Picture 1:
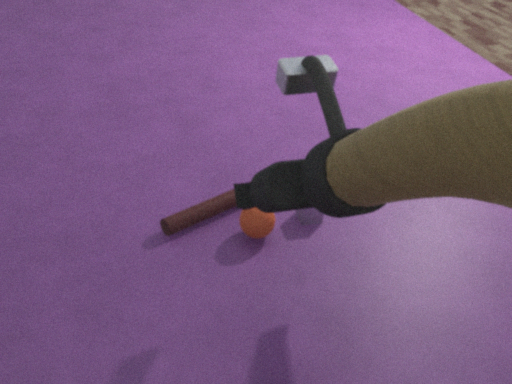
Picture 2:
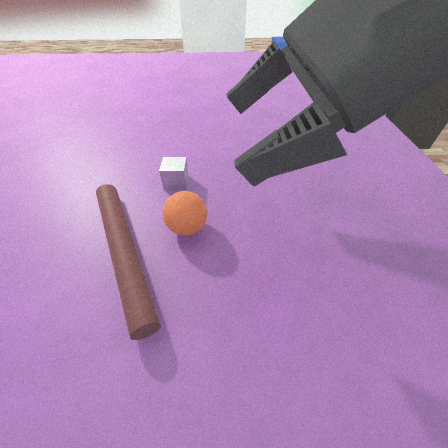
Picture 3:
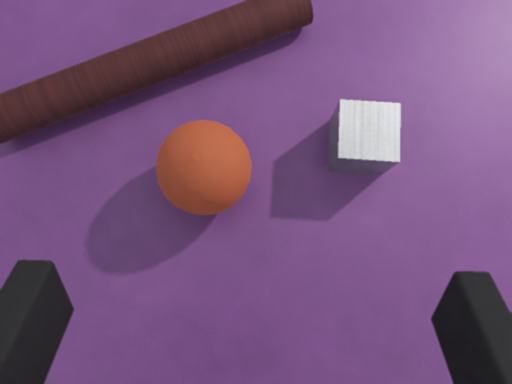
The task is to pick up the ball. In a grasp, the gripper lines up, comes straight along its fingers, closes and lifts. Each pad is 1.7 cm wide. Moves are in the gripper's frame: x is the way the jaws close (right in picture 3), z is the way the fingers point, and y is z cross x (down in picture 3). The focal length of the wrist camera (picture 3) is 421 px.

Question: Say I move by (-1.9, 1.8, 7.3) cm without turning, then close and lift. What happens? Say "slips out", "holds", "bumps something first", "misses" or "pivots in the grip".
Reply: holds
